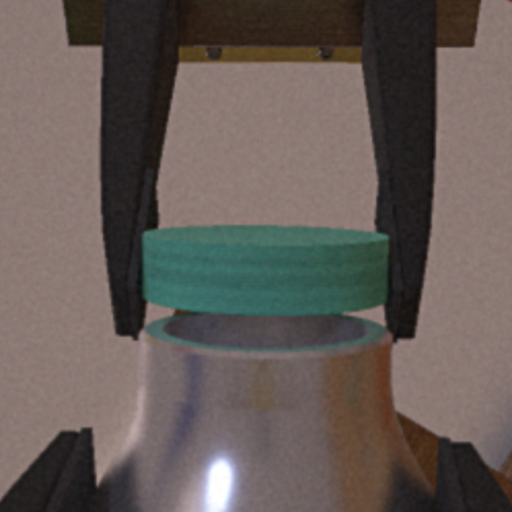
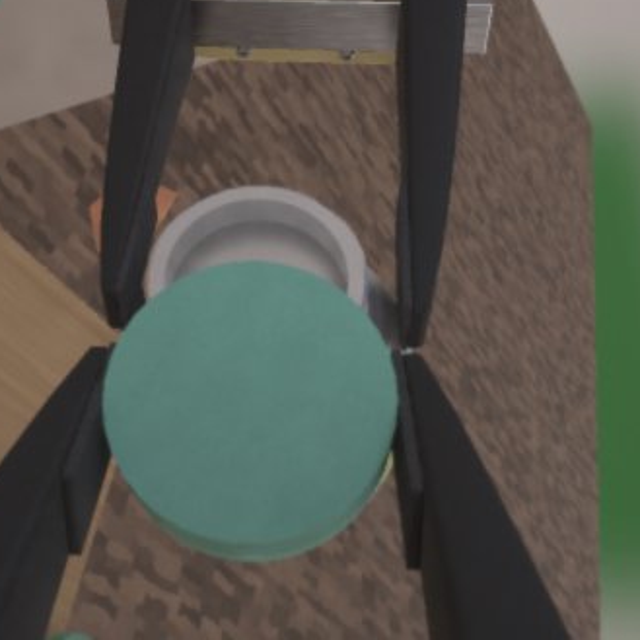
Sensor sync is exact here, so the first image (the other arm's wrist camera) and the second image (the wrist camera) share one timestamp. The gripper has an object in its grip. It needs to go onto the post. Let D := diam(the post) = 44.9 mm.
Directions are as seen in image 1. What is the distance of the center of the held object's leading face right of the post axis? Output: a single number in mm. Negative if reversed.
0

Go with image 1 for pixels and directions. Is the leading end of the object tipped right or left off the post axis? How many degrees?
0°

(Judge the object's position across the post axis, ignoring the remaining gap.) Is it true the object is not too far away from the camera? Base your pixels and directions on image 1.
No

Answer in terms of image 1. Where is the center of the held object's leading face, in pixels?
x=264, y=296

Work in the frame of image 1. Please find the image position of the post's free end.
x=265, y=327

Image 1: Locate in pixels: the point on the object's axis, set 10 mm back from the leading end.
x=265, y=248

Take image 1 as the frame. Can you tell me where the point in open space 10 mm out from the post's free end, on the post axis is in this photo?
x=266, y=271

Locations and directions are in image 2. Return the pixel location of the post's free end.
x=255, y=276

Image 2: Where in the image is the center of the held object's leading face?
x=252, y=416

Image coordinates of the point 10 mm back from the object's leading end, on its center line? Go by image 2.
x=249, y=396

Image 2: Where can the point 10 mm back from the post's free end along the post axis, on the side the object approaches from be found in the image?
x=253, y=251

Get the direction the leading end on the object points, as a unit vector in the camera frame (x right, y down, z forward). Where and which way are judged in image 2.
[0.09, 0.56, 0.83]

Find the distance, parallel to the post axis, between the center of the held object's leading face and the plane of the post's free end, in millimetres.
1 mm

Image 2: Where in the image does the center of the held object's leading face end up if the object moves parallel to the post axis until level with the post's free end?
x=252, y=419

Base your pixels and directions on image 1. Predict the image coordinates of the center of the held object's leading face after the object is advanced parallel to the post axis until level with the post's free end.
x=264, y=302

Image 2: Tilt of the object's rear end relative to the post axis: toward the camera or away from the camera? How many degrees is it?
0°
